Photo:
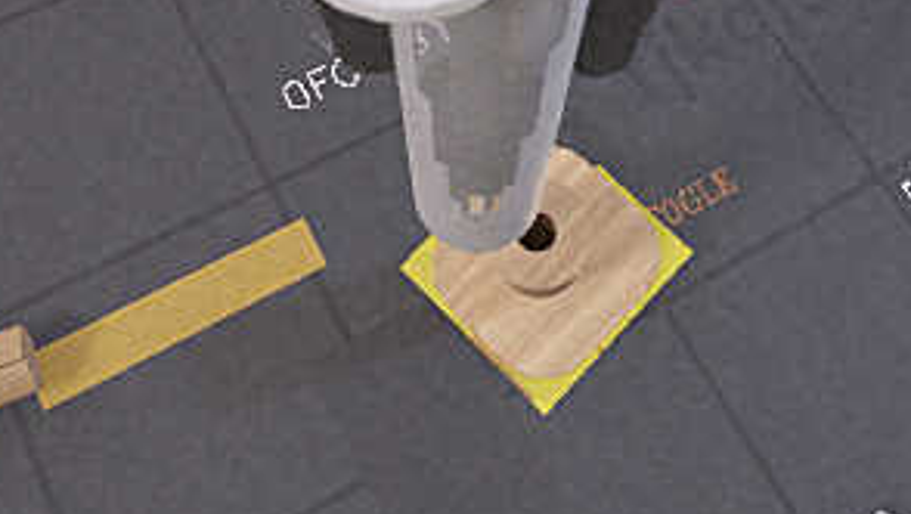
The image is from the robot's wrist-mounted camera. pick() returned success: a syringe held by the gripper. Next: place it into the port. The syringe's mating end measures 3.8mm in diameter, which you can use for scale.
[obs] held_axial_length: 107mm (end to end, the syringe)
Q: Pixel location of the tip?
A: [475, 241]
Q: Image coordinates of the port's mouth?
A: [536, 232]
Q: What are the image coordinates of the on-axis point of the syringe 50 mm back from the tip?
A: [482, 97]
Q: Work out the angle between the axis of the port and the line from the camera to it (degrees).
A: 5°
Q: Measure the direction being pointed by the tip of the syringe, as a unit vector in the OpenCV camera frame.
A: [0.01, 0.43, 0.90]
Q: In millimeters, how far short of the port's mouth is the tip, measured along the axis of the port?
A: Can't tell exactly when looking along the axis: about 3 to 19 mm. A side view would help.
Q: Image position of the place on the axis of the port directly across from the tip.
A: [535, 223]
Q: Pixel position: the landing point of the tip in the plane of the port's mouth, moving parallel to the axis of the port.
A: [481, 248]
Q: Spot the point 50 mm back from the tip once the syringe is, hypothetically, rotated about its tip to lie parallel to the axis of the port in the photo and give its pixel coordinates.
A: [435, 197]
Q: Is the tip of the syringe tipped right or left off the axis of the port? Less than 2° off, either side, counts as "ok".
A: Left
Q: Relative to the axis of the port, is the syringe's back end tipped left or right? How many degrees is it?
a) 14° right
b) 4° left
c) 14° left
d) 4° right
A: d
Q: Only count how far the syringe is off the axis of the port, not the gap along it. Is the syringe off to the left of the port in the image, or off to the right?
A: It's off to the left.
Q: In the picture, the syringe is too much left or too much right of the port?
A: Too much left
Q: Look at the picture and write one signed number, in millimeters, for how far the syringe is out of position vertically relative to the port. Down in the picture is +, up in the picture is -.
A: +2.2 mm
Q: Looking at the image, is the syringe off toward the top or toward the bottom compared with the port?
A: It's off toward the bottom of the image.
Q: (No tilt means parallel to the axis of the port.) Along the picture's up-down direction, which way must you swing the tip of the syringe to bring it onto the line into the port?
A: Upward
